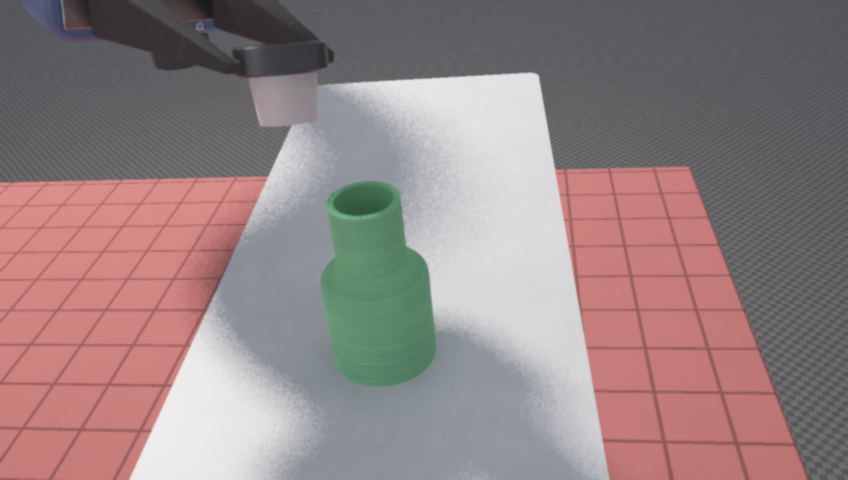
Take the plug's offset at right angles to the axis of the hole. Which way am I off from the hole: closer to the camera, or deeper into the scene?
Closer to the camera.
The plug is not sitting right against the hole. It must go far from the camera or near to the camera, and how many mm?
Far from the camera, by 3 mm.
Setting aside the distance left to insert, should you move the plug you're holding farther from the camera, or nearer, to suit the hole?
Farther
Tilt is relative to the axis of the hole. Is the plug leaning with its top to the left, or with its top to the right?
Top to the right
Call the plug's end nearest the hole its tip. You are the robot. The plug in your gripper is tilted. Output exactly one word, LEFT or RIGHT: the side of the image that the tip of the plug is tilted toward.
LEFT
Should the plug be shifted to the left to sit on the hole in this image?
No
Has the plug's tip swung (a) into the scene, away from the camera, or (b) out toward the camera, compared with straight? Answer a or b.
b
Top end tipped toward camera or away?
away
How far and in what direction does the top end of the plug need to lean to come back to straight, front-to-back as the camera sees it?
17° toward the camera
